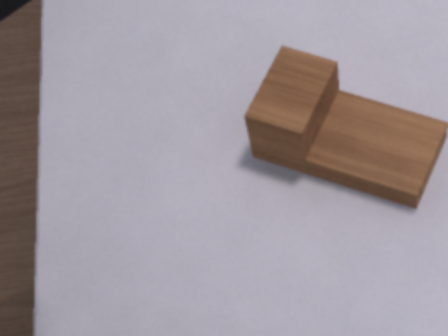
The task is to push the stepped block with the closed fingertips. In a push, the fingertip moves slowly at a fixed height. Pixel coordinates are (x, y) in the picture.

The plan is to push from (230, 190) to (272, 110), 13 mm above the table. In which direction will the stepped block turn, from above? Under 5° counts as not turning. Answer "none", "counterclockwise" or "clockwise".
clockwise
